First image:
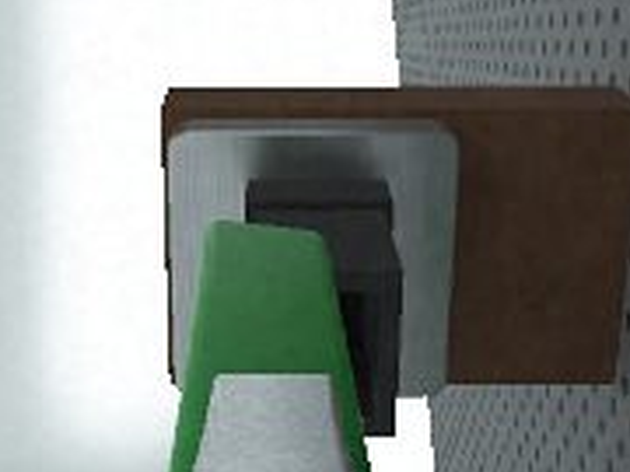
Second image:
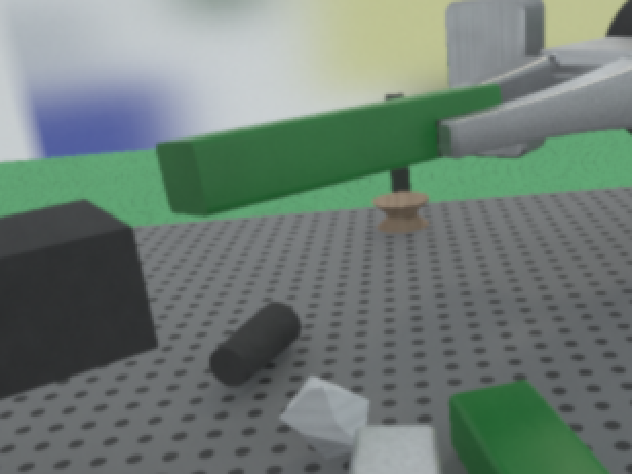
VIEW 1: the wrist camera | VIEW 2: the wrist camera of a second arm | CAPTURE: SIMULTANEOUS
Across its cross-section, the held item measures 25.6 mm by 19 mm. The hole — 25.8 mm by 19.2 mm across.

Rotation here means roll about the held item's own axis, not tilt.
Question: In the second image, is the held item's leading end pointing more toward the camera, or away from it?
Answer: toward
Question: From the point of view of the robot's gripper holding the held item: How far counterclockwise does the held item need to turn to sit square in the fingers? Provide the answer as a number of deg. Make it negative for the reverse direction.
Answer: 7.3
